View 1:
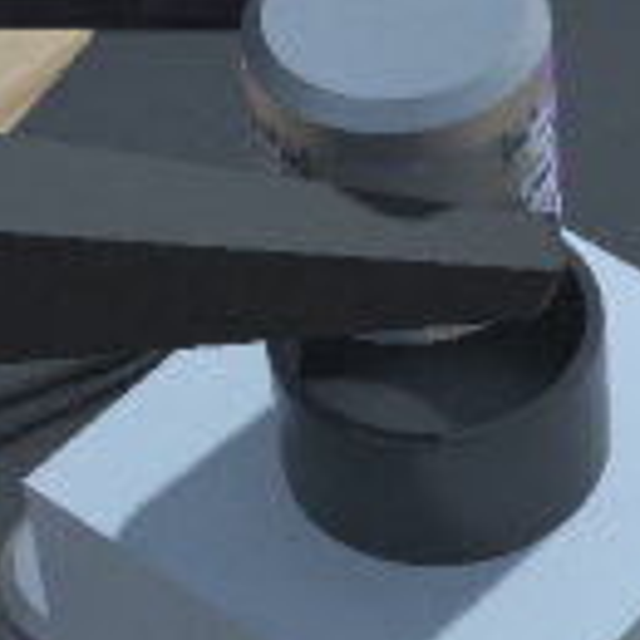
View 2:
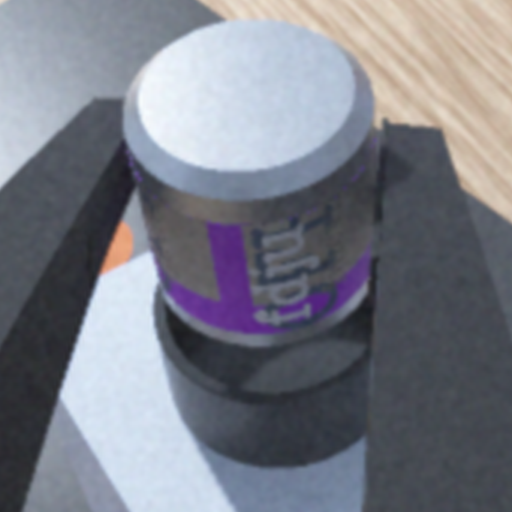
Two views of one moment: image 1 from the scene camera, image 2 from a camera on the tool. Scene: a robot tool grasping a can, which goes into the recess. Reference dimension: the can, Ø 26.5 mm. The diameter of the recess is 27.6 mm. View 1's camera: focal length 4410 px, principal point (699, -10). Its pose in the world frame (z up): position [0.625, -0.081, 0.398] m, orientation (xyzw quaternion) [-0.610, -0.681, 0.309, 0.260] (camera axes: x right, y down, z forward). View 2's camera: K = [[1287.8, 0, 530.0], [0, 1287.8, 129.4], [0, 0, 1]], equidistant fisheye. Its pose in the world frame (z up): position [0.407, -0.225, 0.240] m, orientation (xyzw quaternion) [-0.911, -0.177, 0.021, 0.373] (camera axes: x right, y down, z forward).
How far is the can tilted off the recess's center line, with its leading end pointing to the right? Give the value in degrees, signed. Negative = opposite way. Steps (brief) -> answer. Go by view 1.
Leading end at (413, 252)
20 mm back along its center line: (399, 85)
If it were straight, that would be at (397, 89)
The difference has a component of 2.8 px to the right
At about 11.68 px/mm, that's 2.8 / 11.68 = 0.2 mm
Its tail end leans asin(0.2 / 20) = 1° that way, so its leading end points to the left
Answer: -1
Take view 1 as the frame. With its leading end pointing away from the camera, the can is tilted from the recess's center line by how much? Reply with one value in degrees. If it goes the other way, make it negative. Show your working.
Leading end at (413, 252)
20 mm back along its center line: (399, 85)
If it were straight, that would be at (397, 89)
The difference has a component of 3.8 px further from the camera
At about 8.0 px/mm, that's 3.8 / 8.0 = 0.5 mm
Its tail end leans asin(0.5 / 20) = 1° that way, so its leading end points nearer to the camera
Answer: -1
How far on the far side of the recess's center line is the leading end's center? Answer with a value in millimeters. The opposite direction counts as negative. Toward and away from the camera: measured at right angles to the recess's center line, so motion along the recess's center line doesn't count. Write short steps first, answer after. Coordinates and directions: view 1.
View 1: leading end at (413, 252), recess at (434, 318)
View 2: leading end at (267, 264), recess at (273, 299)
Let g be the gap along the axis, d the offset away from view 1's camera, and s the offset to the right in view 1
s ≈ -1.4 mm
In view 1 it looks 6.0 mm out along the axis: 0.69 g + 0.72 d = 6.0
In view 2 it looks -0.2 mm across the axis (right is positive): -0.95 d + 0.32 s = -0.2
Solving: g = 9.0 mm, d = -0.3 mm
Answer: -0.3
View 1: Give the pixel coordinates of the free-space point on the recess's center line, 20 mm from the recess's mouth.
(420, 161)
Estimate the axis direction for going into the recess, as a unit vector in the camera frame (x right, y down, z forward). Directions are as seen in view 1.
[0.02, 0.74, 0.67]
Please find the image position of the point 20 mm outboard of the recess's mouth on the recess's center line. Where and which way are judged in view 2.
(262, 195)
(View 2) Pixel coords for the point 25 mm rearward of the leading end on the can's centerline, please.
(249, 115)
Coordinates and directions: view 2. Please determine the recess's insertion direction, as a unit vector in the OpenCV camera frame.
[-0.09, 0.69, 0.72]
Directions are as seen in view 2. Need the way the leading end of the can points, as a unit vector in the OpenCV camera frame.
[-0.07, 0.70, 0.71]
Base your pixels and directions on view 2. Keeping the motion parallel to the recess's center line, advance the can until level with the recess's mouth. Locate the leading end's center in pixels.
(272, 308)
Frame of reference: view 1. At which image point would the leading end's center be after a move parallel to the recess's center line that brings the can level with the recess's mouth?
(419, 322)
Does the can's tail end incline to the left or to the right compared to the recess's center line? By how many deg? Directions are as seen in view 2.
Left, 1 deg
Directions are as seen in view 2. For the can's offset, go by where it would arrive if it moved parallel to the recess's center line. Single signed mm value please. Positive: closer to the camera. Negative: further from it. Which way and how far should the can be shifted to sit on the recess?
-1.4
